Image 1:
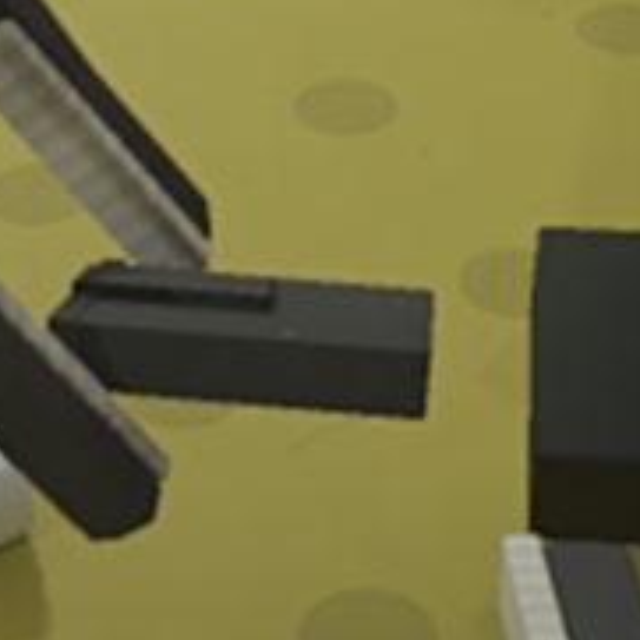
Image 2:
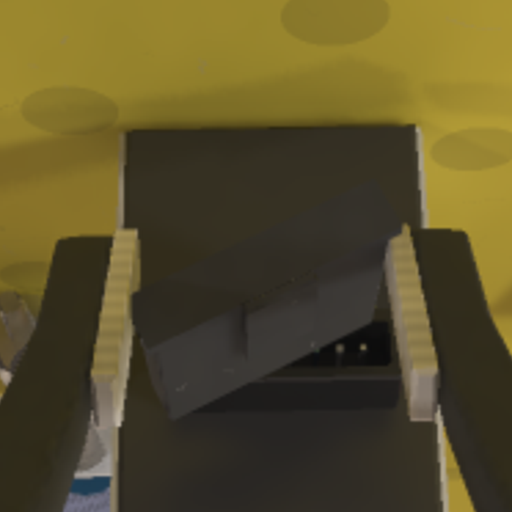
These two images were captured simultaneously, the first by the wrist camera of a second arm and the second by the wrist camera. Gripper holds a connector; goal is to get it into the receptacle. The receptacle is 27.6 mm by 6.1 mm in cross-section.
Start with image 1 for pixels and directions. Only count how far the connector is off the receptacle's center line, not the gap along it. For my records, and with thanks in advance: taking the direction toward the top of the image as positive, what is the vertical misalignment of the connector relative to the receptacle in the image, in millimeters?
+1.6 mm
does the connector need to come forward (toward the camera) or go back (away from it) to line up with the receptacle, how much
back, 4.2 mm
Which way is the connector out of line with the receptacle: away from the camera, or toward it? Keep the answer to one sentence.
It is out of line toward the camera.
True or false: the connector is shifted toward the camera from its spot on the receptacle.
True
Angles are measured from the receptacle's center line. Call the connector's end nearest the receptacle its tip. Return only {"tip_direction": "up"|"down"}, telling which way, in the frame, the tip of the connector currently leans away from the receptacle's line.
{"tip_direction": "down"}
